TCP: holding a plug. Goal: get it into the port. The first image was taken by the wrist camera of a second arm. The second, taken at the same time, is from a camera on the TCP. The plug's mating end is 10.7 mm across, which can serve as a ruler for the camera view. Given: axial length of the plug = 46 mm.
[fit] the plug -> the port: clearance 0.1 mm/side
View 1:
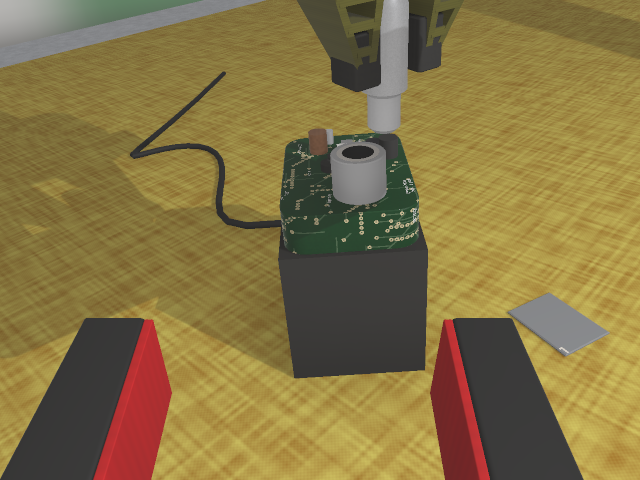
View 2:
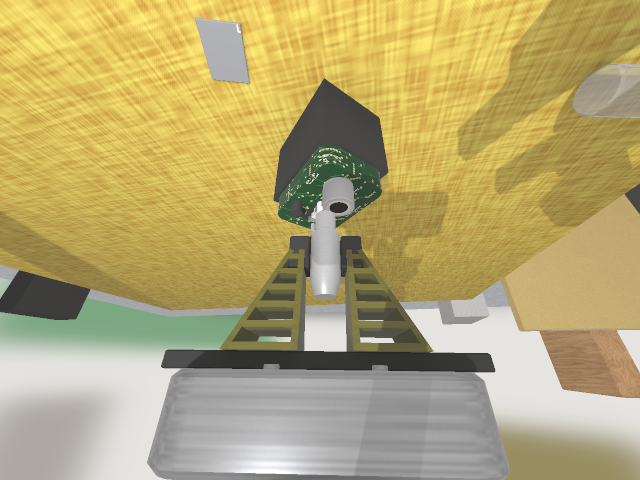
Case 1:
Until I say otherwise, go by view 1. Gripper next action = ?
Move the plug 8.9 mm to the left and 1.1 mm nearer to the camera. Then push it straight in.
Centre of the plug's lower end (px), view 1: (383,129)
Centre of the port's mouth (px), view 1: (357,152)
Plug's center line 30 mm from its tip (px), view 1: (383,36)
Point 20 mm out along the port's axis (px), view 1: (355,94)
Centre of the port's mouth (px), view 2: (338,207)
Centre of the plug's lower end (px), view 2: (325,213)
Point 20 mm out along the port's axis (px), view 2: (339,237)
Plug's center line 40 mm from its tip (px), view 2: (325,283)
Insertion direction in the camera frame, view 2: [0.01, -0.88, 0.47]
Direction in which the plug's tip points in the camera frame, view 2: [0.01, -0.87, 0.49]
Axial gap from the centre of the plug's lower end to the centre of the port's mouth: 7.3 mm
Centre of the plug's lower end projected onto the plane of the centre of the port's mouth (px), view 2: (325,203)
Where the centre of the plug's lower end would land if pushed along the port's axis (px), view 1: (384,149)

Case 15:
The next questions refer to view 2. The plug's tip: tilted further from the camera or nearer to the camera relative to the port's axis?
Further
